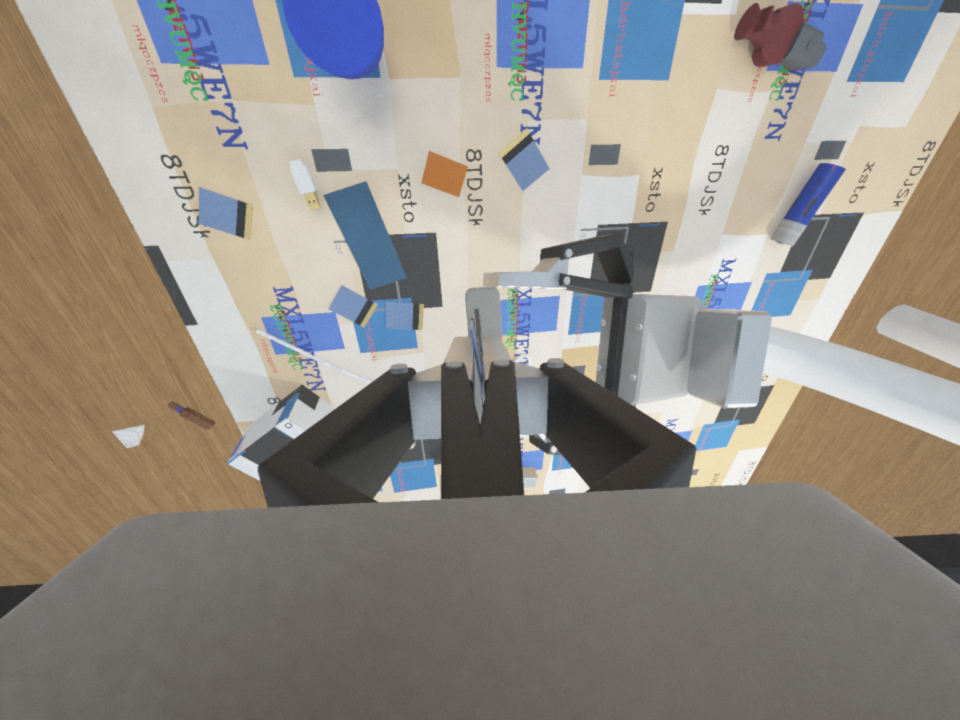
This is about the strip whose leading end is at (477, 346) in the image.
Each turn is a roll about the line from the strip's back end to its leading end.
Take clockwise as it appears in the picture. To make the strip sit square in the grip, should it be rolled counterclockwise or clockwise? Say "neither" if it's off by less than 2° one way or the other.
Clockwise
